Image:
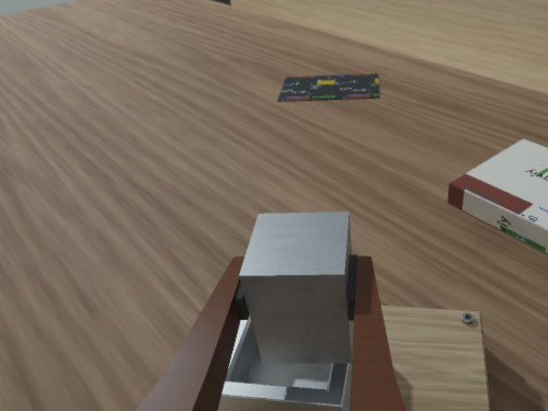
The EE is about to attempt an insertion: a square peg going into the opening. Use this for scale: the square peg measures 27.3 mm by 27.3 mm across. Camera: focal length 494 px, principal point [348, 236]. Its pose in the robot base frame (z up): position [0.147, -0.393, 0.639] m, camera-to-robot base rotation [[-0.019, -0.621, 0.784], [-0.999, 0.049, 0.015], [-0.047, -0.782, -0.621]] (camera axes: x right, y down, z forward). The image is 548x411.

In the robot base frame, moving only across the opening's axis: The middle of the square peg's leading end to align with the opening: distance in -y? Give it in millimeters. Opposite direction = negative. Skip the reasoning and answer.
-8.6

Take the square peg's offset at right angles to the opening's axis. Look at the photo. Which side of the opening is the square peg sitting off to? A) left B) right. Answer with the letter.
B

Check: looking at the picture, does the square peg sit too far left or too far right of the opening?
Too far right

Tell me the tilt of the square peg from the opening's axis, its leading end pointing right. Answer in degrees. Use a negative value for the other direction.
1

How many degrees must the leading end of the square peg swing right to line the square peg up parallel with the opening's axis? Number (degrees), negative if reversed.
-1

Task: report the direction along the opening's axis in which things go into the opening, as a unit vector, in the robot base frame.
[0.00, 0.00, -1.00]

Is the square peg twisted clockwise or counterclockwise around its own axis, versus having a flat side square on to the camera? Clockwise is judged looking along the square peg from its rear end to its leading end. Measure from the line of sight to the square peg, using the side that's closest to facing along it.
clockwise

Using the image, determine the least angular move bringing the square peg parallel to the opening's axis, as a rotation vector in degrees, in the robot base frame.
[1, 0, 0]

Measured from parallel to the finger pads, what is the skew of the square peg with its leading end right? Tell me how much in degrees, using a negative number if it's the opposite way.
1

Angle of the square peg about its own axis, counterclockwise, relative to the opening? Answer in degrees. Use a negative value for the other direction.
5
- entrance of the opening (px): [287, 343]
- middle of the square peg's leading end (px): [311, 328]
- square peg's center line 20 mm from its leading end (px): [304, 283]
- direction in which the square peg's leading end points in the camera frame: [0.06, 0.78, 0.62]
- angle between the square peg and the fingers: 90 degrees
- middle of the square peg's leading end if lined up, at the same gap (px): [284, 329]
